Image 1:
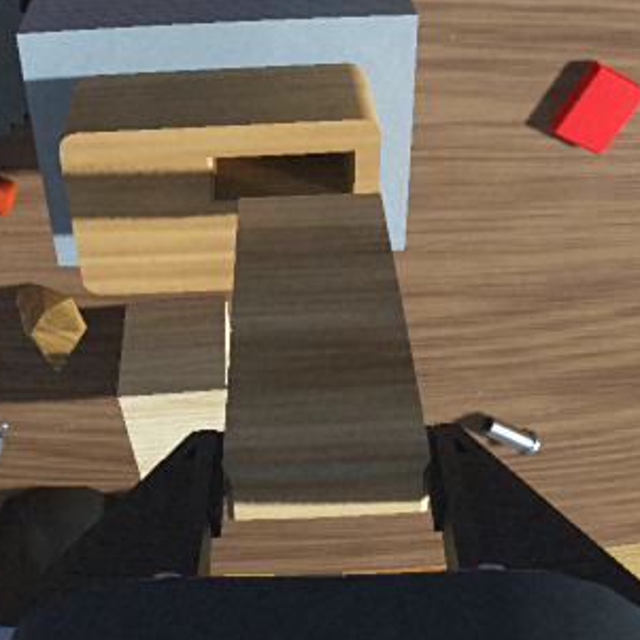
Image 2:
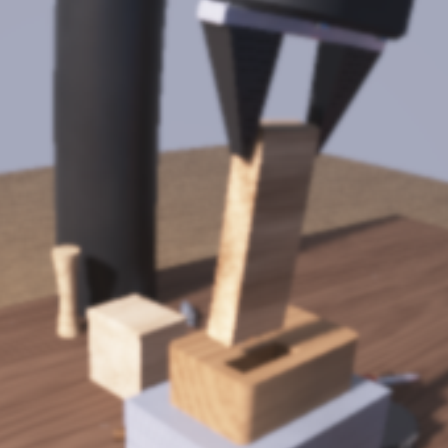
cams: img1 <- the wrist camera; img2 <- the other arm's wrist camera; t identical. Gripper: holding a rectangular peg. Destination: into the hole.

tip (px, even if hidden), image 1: [310, 215]
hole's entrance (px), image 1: [282, 179]
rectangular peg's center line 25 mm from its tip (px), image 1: [314, 280]
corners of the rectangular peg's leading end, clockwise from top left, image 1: [244, 200], [374, 194], [374, 230], [247, 236]
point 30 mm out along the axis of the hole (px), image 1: [290, 263]
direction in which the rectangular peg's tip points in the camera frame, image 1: [-0.02, -0.45, 0.89]
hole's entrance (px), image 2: [260, 355]
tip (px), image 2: [246, 333]
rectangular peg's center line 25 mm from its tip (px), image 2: [256, 274]
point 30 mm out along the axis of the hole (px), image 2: [265, 284]
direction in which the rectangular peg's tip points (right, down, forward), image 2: [-0.10, 0.89, 0.43]
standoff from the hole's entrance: 10 mm
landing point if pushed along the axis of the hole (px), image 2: [244, 356]
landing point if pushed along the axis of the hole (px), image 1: [306, 189]
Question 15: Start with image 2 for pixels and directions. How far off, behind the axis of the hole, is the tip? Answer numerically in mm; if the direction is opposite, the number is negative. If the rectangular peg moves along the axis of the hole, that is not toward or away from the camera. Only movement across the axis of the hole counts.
-2
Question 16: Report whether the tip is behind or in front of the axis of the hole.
in front
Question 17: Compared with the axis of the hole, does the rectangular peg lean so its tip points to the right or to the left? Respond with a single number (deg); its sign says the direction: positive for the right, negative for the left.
-6
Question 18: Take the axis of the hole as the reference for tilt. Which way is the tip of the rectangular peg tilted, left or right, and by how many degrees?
Left, 6 degrees
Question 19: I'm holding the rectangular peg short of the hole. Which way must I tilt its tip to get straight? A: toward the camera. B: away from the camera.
A
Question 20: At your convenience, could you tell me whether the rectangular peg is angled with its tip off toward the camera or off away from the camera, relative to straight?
Away
